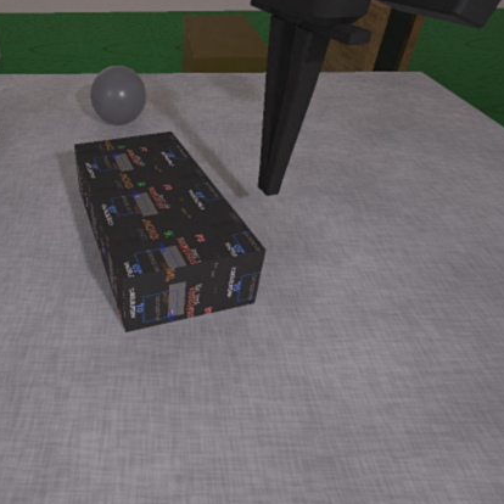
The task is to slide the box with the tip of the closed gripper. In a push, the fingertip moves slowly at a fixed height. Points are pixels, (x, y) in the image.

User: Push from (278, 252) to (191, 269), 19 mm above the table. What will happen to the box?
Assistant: It slides, and turns clockwise by about 20° (seen from above).
